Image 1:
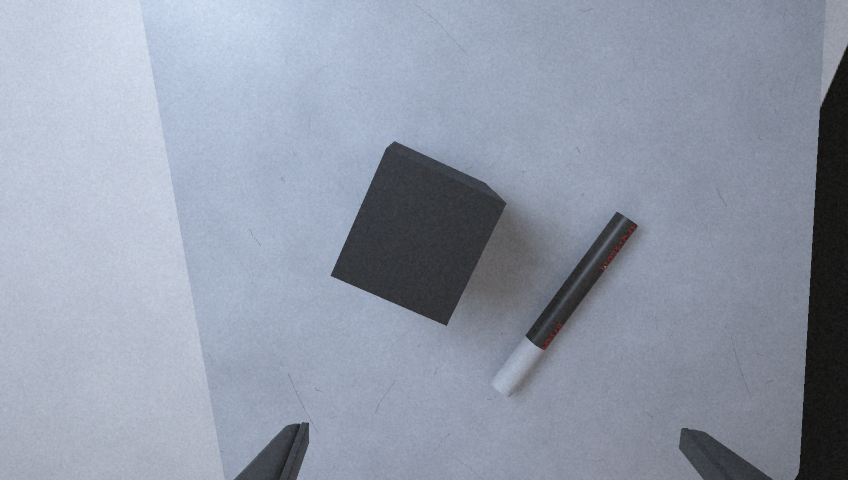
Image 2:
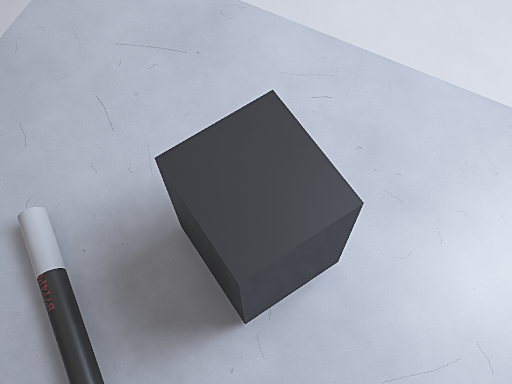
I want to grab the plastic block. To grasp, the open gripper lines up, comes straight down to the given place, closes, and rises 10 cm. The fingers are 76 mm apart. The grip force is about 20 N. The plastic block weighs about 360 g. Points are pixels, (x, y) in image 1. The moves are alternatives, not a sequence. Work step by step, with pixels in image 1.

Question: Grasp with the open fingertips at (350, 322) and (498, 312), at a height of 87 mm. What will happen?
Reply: Way in: clear.
The fingers overlap it by 3 mm from their tips.
They meet a corner or a slope.
That's too steep for friction to hold.
Answer: It slips out as the fingers close.

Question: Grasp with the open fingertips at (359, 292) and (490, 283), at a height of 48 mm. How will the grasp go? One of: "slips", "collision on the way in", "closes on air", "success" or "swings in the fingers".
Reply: Way in: clear.
The fingers overlap it by 42 mm from their tips.
They meet a corner or a slope.
That's too steep for friction to hold.
Answer: slips

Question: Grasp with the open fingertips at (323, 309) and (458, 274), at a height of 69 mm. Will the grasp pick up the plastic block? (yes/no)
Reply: Way in: a finger hits the plastic block at (462, 281).
Answer: no

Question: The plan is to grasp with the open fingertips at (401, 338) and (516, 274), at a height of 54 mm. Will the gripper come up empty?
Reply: Way in: clear.
Between the pads: nothing. They close 4 mm to the side of it.
Answer: Yes.

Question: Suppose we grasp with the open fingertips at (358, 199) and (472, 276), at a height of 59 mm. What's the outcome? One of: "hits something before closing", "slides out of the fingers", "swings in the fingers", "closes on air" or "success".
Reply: Way in: clear.
The fingers overlap it by 31 mm from their tips.
Width at the pads: 65 mm
Once gripped, the pads press on it about 10° from head-on.
Weight: about 360 g
Center of mass: (417, 223), 5 mm horizontally from the middle of where it's gripped
The pads can hold that.
Answer: success
